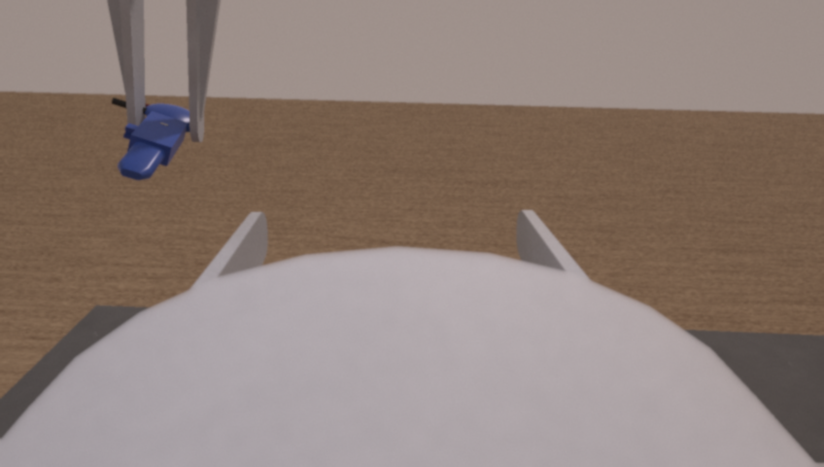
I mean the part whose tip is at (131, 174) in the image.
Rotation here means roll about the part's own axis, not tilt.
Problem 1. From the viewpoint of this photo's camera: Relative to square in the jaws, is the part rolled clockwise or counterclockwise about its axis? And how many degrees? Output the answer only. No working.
Clockwise, 17.3 degrees

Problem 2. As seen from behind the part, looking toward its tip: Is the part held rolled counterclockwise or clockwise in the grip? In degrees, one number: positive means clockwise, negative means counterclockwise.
-17.3
